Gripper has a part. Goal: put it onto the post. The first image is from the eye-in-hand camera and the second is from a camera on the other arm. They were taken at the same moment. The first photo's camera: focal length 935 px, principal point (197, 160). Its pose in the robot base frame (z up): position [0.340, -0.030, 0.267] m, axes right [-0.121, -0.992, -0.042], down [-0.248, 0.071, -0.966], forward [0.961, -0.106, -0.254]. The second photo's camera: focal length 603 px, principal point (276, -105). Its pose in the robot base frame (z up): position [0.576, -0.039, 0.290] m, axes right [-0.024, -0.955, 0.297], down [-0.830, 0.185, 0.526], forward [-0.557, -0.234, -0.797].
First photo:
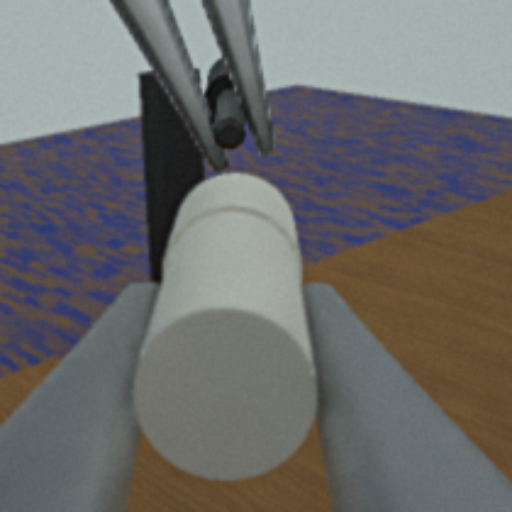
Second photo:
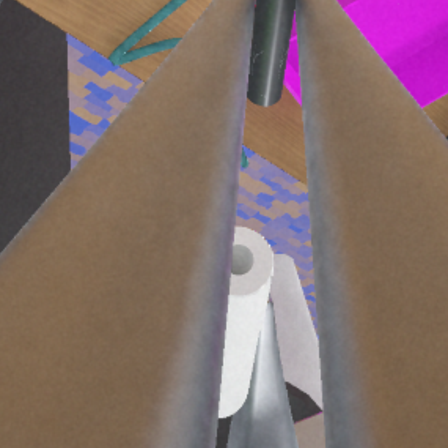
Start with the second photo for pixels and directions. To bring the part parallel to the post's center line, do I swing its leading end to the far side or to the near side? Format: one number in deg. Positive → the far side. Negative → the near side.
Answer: -1

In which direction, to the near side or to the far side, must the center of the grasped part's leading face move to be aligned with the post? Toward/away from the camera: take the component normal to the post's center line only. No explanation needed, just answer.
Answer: Near side

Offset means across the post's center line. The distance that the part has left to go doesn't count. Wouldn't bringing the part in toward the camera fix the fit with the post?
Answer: Yes

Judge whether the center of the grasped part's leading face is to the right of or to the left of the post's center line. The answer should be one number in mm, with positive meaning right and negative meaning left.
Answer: 0
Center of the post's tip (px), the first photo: (229, 134)
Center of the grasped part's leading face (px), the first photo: (235, 230)
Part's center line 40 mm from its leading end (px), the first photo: (227, 358)
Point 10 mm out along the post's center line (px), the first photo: (228, 145)
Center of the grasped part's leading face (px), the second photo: (238, 259)
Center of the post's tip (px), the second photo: (262, 97)
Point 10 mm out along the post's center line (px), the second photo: (256, 140)
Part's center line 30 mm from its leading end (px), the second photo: (226, 342)
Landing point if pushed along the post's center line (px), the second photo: (262, 80)
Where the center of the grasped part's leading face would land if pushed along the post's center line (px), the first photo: (235, 153)
